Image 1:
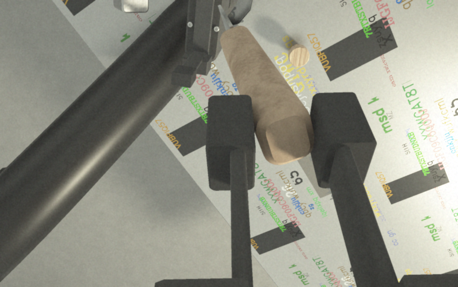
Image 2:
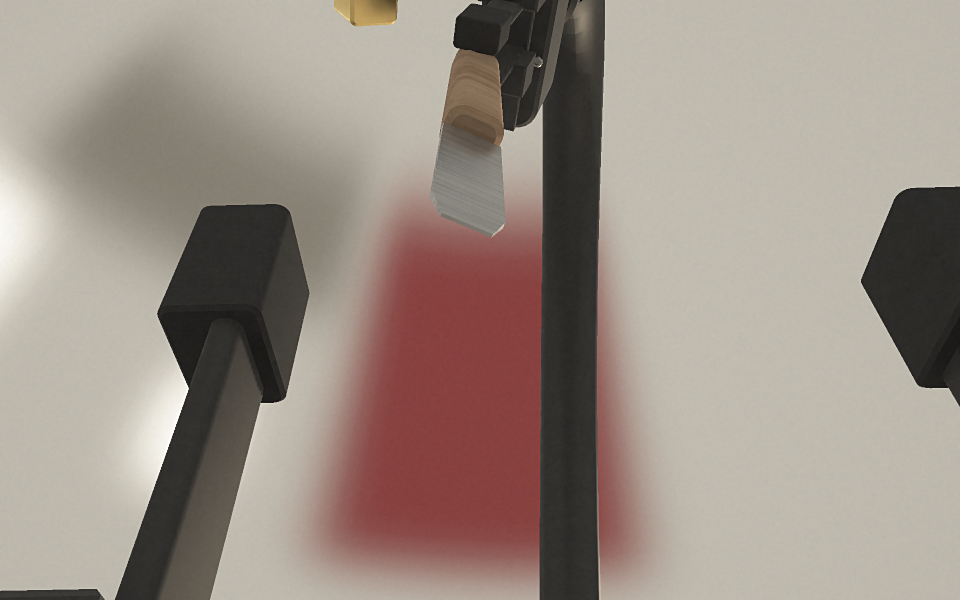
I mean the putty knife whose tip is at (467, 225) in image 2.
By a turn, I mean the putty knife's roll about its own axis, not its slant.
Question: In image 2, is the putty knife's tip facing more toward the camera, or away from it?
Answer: Toward
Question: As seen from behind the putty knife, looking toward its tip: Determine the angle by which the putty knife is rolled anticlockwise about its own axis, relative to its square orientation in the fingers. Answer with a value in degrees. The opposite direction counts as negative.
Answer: 16
